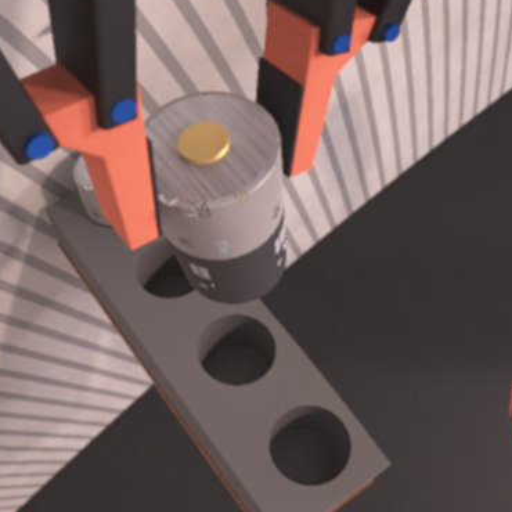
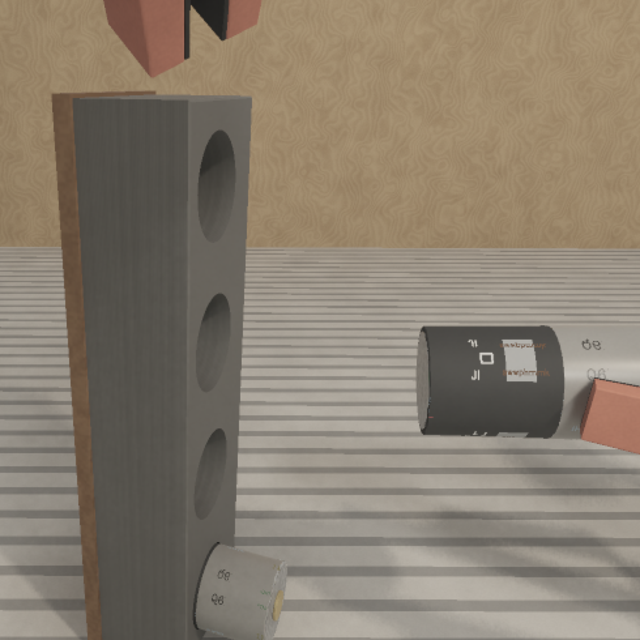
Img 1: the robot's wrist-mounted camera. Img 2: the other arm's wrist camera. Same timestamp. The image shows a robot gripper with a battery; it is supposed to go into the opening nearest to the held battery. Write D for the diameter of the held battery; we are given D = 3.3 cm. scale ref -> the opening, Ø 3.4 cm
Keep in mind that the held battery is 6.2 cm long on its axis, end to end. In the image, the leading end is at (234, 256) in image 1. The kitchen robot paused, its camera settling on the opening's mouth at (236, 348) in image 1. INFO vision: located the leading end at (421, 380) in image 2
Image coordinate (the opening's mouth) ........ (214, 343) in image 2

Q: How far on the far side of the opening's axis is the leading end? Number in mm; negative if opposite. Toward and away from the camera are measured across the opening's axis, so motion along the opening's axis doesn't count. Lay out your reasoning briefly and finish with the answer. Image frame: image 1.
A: Image 1: leading end at (234, 256), opening at (236, 348)
Image 2: leading end at (421, 380), opening at (214, 343)
Let g be the gap along the axis, d the offset away from image 1's camera, and s the offset to the right in image 1
s ≈ -0.9 mm
In image 1 it looks 29.6 mm out along the axis: 0.42 g + 0.91 d = 29.6
In image 2 it looks 64.0 mm out along the axis: 0.95 g - 0.07 d - 0.31 s = 64.0
Solving: g = 67.2 mm, d = 1.5 mm
Answer: 1.5

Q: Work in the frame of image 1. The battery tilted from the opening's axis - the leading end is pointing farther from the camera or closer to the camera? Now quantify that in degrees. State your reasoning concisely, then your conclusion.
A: If it were straight, the battery would be seen about 35° from end-on
It's seen about 25° from end-on
Its tail end leans 35 - 25 = 10° closer to the camera, so its leading end points farther from the camera
Answer: farther, 10 degrees

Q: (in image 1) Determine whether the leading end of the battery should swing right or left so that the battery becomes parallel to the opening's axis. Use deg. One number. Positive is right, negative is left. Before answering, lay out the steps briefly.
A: Leading end at (234, 256)
50 mm back along its center line: (211, 171)
If it were straight, that would be at (233, 142)
The difference has a component of 22.2 px left
At about 4.23 px/mm, that's 22.2 / 4.23 = 5.2 mm
Its tail end leans asin(5.2 / 50) = 6° that way, so its leading end points right
Answer: -6
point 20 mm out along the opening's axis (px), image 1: (236, 327)
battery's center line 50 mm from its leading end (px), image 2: (605, 382)
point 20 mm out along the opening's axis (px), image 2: (271, 351)
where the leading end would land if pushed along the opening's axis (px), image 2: (214, 347)
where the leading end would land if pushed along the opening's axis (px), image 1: (234, 346)
